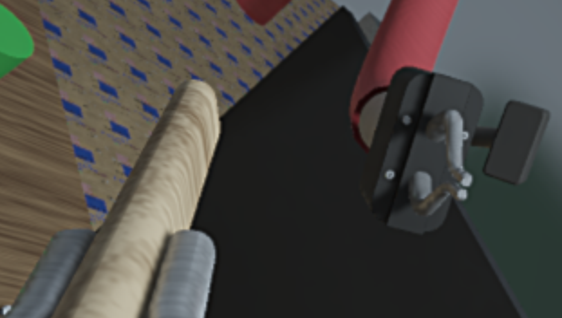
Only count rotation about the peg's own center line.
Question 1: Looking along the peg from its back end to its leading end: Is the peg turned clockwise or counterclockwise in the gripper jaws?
counterclockwise
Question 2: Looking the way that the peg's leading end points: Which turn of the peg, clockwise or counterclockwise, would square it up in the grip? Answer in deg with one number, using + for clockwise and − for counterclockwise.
+4.9
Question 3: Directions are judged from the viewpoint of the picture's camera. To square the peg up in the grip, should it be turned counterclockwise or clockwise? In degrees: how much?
clockwise, 4.9°
